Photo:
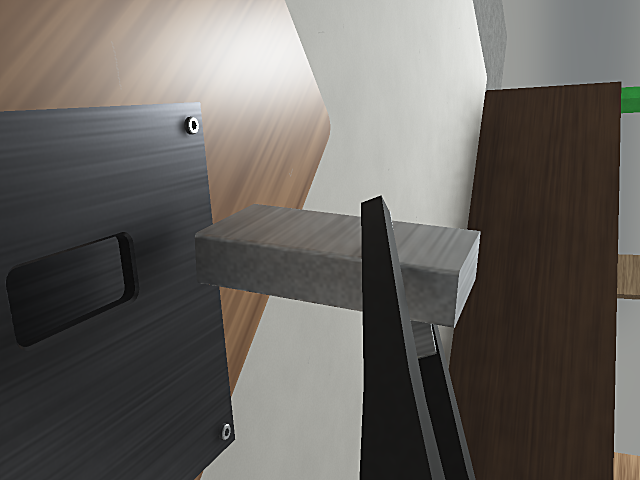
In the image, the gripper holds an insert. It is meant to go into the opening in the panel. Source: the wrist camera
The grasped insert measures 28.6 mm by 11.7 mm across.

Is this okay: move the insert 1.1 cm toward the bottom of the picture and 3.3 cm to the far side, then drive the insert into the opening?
No. That move goes the wrong way. Tilt the insert's rear end 5 degrees toward the top of the picture and 4 degrees to the near side, pivoting on its tip. Roll it 3 degrees clockwise, as seen from its rear end. Shift the insert 1.1 cm toward the bottom of the picture and 3.3 cm to the near side. Then slide it straight in.
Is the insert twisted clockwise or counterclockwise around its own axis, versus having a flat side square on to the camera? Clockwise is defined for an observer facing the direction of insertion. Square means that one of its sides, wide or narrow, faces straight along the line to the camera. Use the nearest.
Counterclockwise
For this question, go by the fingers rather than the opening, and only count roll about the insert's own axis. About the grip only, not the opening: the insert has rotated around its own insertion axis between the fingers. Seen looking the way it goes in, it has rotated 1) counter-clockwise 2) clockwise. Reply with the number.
2
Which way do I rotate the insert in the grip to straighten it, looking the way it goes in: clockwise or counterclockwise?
counterclockwise
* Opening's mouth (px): [80, 286]
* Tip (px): [228, 240]
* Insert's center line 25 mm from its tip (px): [327, 255]
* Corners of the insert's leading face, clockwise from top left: [194, 233], [255, 202], [256, 246], [196, 284]
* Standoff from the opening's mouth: 1.2 cm
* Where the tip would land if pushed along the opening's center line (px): [184, 238]
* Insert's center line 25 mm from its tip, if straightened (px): [325, 244]
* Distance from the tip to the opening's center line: 3.5 cm
